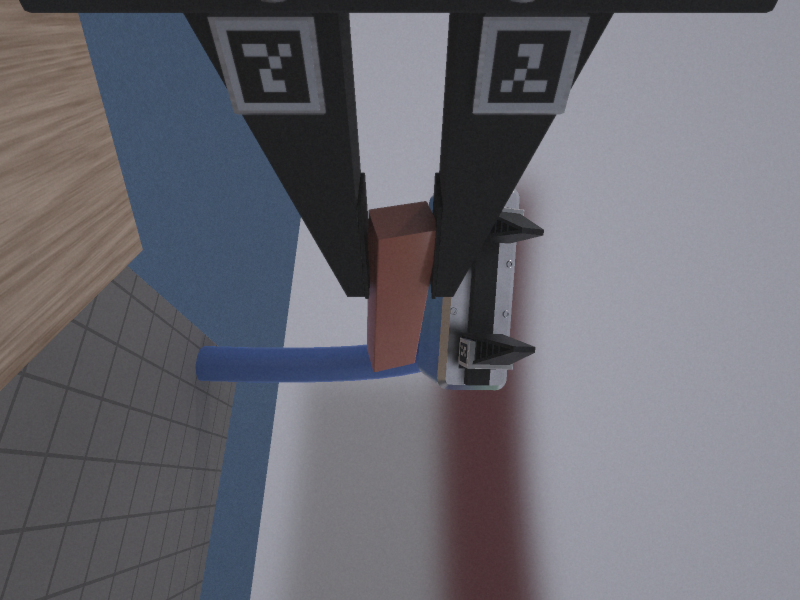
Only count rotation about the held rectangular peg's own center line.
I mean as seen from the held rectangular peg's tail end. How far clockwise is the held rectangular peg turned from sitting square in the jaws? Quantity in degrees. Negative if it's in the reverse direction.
-16

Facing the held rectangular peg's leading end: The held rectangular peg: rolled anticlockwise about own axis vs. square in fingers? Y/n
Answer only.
No
